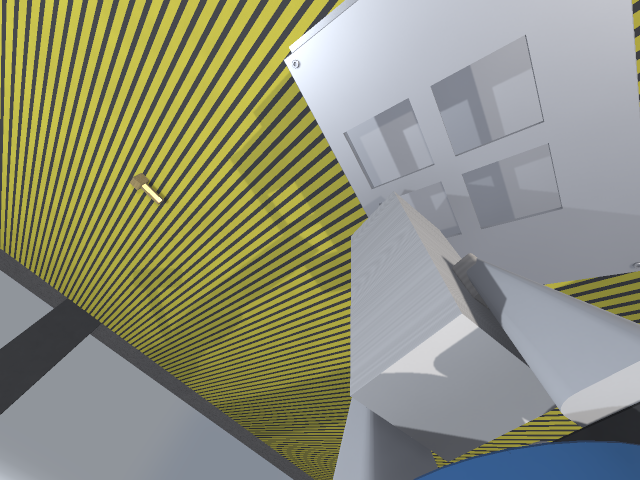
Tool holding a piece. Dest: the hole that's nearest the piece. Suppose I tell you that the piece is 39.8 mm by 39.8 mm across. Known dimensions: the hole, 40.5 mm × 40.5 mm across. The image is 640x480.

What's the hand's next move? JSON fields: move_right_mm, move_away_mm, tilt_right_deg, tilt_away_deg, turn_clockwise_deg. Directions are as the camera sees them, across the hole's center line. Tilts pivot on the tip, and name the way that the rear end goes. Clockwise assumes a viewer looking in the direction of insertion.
{"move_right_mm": 14.6, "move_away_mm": -5.2, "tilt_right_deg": -12, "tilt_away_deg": 13, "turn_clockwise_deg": 23}

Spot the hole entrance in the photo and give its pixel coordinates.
[419, 218]

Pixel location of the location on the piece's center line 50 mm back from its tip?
[407, 270]

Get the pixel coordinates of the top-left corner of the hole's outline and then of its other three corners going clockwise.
[378, 203], [441, 181], [461, 234], [402, 249]

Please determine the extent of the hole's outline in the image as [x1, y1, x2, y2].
[378, 181, 461, 249]

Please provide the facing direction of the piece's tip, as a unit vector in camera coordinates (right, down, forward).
[0.12, -0.40, 0.91]

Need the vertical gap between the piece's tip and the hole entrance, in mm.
12.8 mm

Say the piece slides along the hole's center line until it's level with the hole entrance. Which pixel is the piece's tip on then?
[396, 222]
